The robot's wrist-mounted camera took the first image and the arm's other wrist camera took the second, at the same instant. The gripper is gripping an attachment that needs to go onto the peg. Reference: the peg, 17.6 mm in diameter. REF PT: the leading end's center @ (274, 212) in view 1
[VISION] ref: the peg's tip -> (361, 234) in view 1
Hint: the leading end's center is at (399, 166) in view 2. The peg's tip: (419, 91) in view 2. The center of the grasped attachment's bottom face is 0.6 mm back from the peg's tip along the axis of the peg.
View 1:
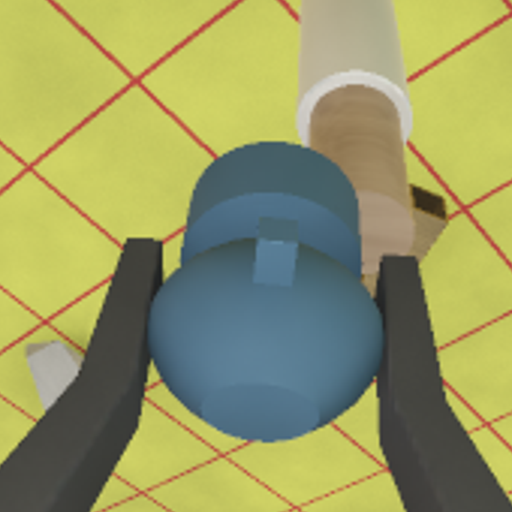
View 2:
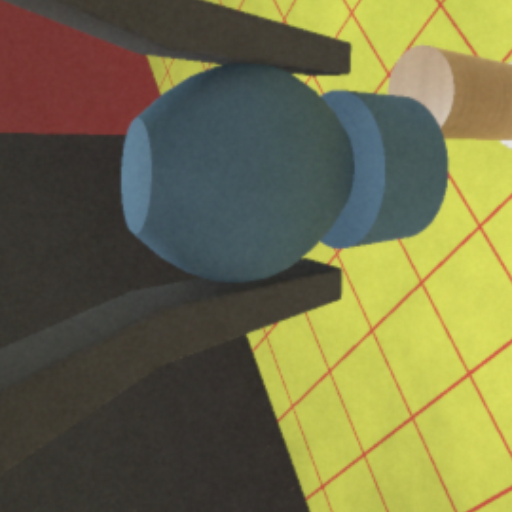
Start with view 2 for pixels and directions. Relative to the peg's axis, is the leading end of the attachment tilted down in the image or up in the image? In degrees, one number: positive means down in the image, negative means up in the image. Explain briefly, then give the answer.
Leading end at (399, 166)
30 mm back along its center line: (238, 172)
If it were straight, that would be at (242, 172)
The difference has a component of 0.2 px down in the image
At about 6.86 px/mm, that's 0.2 / 6.86 = 0.0 mm
Its tail end leans asin(0.0 / 30) = 0° that way
Answer: 0
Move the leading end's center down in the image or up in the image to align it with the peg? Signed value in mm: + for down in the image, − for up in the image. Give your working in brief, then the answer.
Leading end at (399, 166), peg at (419, 91)
Gap along the axis ≈ 0.6 mm
Pushed straight on, it lands at (402, 166)
Its miss has a component of 75.4 px down in the image
Scale that way ≈ 5.27 px/mm
Offset = 75.4 / 5.27 = 14.3 mm
Answer: -14.3
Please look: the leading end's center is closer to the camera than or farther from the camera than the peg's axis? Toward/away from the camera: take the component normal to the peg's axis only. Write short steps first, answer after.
View 2: leading end at (399, 166), peg at (419, 91)
View 1: leading end at (274, 212), peg at (361, 234)
Let g be the gap along the axis, d the offset away from view 2's camera, and s the offset downward in view 2
s ≈ 14.3 mm
In view 2 it looks 2.2 mm out along the axis: 0.72 g + 0.69 d - 0.07 s = 2.2
In view 1 it looks -4.2 mm out along the axis: 0.63 g - 0.77 d - 0.11 s = -4.2
Solving: g = 0.7 mm, d = 4.0 mm
Answer: Farther
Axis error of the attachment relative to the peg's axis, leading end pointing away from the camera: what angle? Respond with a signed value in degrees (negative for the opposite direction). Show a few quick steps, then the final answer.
If it were straight, the attachment would be seen about 48° from end-on
It's seen about 50° from end-on
Its tail end leans 50 - 48 = 2° farther from the camera, so its leading end points closer to the camera
Answer: -2
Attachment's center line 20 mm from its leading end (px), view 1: (268, 294)
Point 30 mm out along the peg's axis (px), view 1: (366, 371)
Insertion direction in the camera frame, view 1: [0.07, -0.67, 0.74]
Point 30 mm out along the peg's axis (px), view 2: (264, 73)
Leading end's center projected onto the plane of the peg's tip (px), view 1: (274, 210)
